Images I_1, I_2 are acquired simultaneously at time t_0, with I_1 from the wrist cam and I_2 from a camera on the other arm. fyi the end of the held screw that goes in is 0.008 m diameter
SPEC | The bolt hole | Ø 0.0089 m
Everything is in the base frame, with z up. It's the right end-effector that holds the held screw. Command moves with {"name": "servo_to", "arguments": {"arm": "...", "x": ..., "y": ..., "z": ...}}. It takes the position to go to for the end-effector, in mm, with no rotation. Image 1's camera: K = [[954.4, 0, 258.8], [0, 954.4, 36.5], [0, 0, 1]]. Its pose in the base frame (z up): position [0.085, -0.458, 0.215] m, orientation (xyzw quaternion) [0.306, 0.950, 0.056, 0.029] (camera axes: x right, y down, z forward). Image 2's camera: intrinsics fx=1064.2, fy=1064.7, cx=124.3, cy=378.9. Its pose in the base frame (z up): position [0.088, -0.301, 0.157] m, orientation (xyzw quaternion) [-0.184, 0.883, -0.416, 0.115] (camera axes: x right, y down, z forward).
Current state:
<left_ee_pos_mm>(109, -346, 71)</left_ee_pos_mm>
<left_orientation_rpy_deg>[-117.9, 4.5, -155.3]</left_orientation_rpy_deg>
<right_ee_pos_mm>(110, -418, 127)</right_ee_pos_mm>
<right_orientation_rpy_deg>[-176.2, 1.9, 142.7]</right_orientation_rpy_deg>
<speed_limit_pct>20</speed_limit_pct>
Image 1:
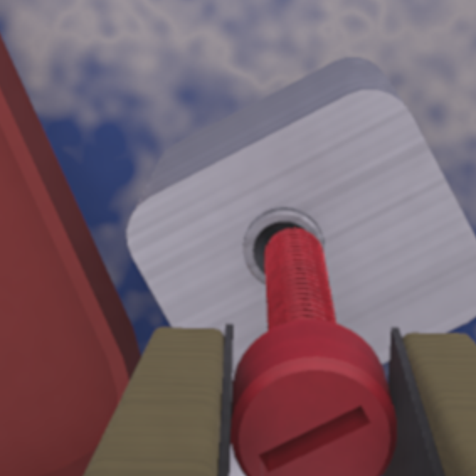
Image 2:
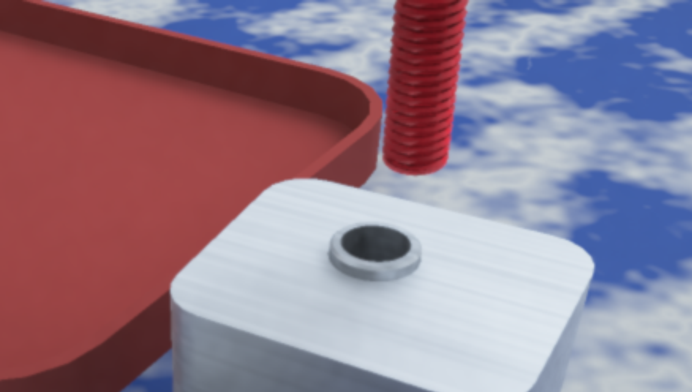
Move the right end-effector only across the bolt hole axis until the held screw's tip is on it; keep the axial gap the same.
{"name": "servo_to", "arguments": {"arm": "right", "x": 113, "y": -416, "z": 127}}
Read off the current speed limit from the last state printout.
20%
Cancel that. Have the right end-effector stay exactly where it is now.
{"name": "servo_to", "arguments": {"arm": "right", "x": 110, "y": -418, "z": 127}}
